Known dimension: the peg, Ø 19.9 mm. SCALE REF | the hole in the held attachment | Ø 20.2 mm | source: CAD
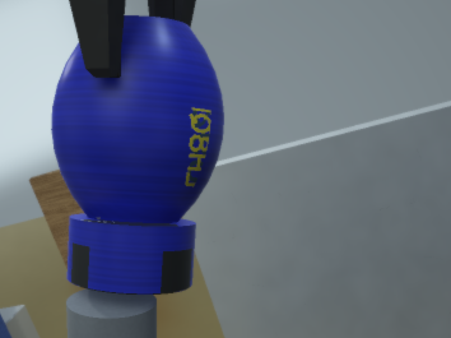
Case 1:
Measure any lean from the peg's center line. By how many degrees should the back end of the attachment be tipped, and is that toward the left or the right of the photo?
4°, toward the left.

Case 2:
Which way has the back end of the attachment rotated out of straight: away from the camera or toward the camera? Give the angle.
Away from the camera, 7°

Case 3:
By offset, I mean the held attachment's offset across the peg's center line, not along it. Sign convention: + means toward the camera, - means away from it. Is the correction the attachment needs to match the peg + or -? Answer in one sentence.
The correction is +.

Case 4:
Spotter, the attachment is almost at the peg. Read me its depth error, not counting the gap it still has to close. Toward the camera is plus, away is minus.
-6 mm
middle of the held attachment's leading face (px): (129, 280)
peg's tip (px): (111, 300)
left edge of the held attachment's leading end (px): (67, 277)
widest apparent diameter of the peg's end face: 91 px
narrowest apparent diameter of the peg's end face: 33 px
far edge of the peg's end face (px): (112, 285)
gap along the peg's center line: 2 mm
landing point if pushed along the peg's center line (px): (129, 290)
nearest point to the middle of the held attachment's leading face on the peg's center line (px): (111, 290)
